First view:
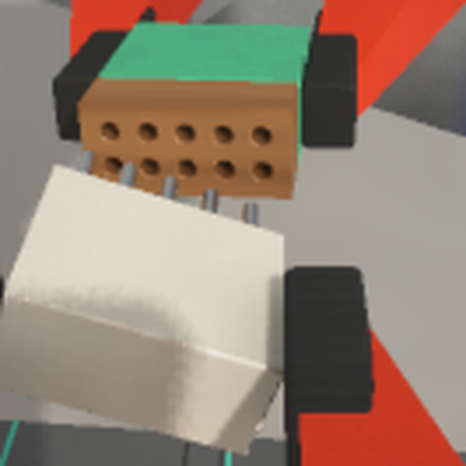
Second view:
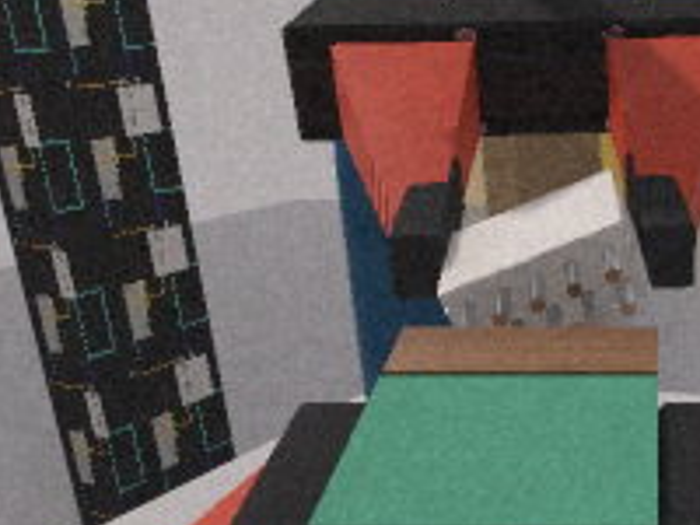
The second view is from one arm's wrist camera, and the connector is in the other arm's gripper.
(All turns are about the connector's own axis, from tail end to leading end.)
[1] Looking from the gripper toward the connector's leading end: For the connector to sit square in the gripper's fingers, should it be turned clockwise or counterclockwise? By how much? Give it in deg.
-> 21° counterclockwise
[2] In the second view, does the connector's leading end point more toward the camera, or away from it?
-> Toward
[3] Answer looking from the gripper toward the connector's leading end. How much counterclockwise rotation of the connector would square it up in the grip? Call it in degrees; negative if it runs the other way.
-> 21
